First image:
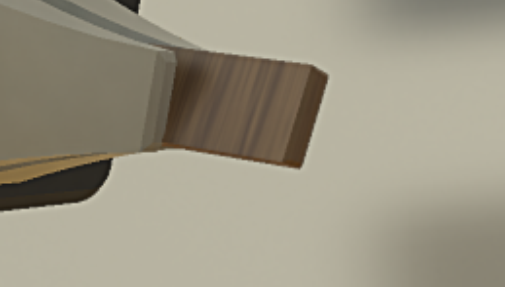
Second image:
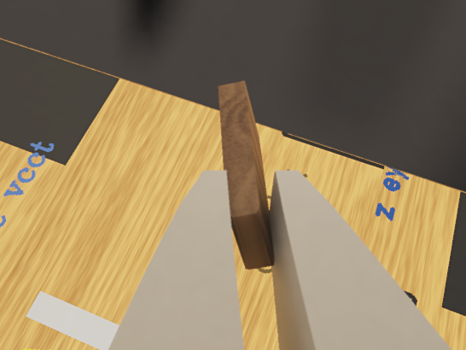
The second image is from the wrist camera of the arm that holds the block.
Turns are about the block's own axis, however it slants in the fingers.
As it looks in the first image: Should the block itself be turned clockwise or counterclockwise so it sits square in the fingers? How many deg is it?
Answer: 14.7° counterclockwise
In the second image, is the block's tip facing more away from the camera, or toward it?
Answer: away
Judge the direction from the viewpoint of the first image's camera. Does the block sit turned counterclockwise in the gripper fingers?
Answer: no
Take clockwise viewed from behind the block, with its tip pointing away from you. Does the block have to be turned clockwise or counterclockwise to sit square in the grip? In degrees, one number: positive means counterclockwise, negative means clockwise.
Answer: -14.7
